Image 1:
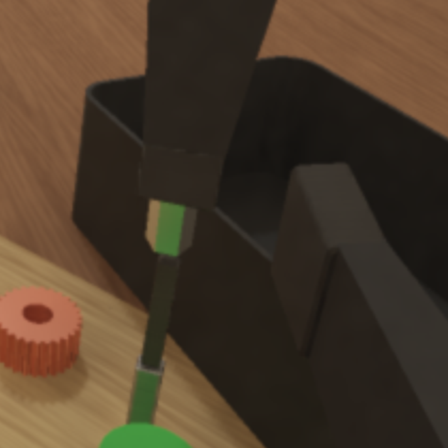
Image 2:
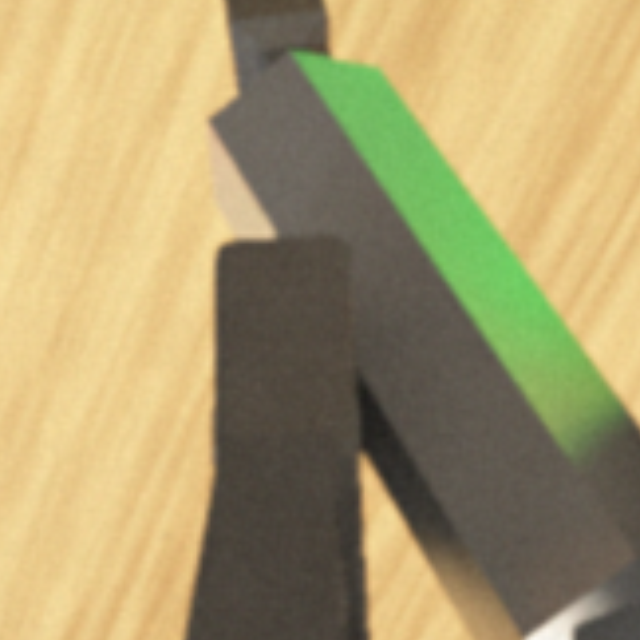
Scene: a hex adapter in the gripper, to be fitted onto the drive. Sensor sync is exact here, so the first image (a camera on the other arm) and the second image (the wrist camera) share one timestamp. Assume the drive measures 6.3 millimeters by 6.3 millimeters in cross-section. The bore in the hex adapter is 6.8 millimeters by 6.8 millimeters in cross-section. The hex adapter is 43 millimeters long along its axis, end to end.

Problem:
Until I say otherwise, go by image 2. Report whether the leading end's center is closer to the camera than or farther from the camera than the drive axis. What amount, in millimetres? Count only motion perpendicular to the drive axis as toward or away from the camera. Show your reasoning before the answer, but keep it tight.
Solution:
Image 2: leading end at (294, 131), drive at (284, 68)
Image 1: leading end at (168, 241), drive at (170, 256)
Let g be the gap along the axis, d the offset away from image 2's camera, and s the offset to the right in image 2
s ≈ -0.1 mm
In image 2 it looks 4.0 mm out along the axis: 0.62 g + 0.79 d = 4.0
In image 1 it looks 4.4 mm out along the axis: 0.88 g - 0.03 d - 0.47 s = 4.4
Solving: g = 5.0 mm, d = 1.2 mm
Final answer: Farther, 1.2 mm

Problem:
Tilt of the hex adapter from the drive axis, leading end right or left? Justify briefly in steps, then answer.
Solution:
Leading end at (294, 131)
30 mm back along its center line: (510, 462)
If it were straight, that would be at (360, 488)
The difference has a component of 154.0 px right
At about 18.87 px/mm, that's 154.0 / 18.87 = 8.2 mm
Its back end leans asin(8.2 / 30) = 16° that way, so its leading end points left
Final answer: Left
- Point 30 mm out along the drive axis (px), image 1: (186, 167)
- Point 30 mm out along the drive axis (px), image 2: (347, 405)
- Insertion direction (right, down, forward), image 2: [-0.05, -0.62, 0.78]
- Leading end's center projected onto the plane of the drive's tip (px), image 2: (285, 83)
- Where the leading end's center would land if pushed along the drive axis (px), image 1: (165, 255)

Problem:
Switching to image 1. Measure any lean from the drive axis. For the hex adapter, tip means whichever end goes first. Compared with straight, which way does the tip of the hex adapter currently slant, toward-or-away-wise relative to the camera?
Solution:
Away from the camera

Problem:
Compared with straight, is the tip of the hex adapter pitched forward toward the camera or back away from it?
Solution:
The tip is pitched back away from the camera.

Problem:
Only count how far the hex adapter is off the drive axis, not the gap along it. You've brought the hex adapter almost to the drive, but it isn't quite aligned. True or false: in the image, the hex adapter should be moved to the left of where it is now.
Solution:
False

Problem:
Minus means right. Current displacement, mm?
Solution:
1.2 mm
